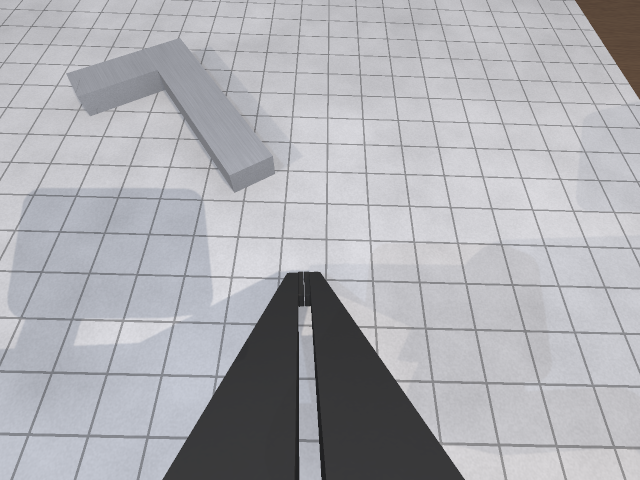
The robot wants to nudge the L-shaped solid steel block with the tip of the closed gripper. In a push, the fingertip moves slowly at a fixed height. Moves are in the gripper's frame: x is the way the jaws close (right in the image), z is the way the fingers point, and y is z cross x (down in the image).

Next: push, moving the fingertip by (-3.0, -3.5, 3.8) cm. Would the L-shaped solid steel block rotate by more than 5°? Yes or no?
No

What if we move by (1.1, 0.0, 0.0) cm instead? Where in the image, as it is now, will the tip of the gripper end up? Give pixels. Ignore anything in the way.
(335, 275)
